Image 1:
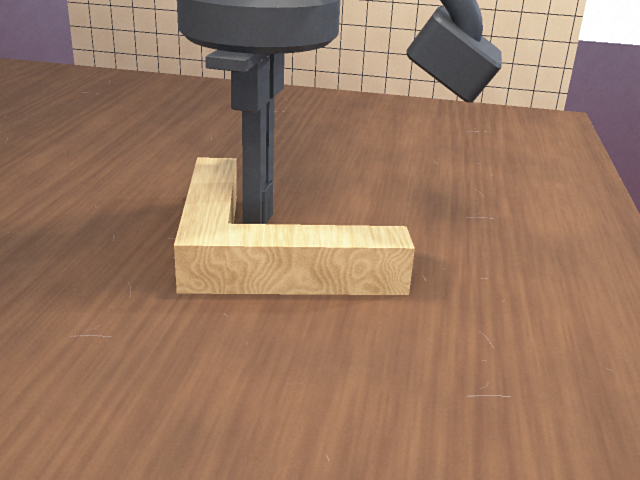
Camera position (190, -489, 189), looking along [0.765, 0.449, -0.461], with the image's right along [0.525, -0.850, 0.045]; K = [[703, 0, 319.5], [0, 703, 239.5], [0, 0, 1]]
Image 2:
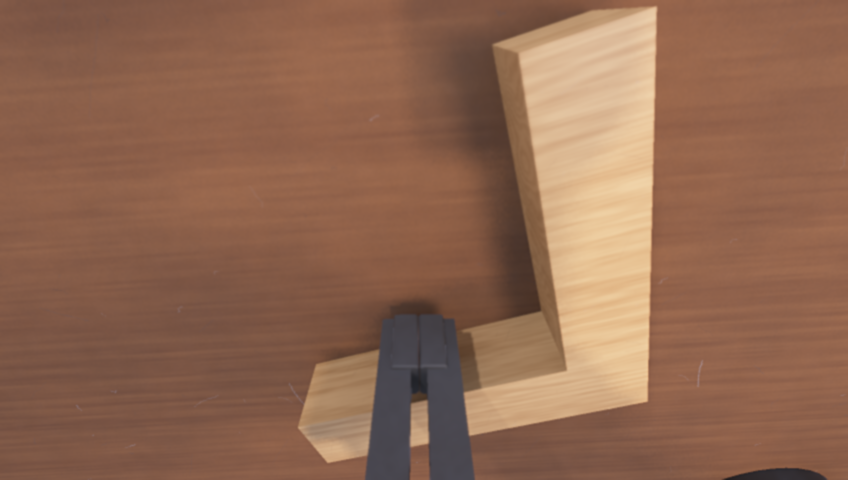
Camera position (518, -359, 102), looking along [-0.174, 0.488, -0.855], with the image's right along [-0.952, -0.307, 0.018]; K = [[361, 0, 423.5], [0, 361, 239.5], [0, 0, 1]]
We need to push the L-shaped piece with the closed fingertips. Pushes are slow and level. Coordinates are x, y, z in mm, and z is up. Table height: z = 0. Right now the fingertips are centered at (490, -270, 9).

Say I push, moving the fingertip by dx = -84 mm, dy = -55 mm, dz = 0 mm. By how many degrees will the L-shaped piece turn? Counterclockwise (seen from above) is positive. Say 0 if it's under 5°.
0

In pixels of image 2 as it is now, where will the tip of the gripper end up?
(719, 264)

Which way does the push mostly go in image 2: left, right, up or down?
right
